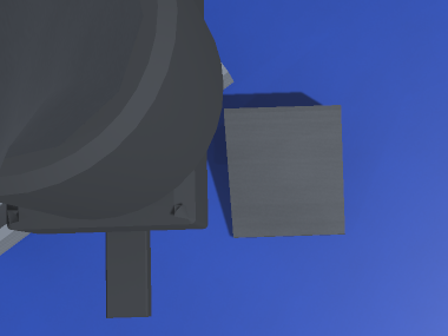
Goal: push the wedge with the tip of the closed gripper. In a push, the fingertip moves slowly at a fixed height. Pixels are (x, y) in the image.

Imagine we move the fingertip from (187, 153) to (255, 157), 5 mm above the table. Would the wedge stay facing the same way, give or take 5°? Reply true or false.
true

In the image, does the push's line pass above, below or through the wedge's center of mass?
Through it

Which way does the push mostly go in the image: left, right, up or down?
right
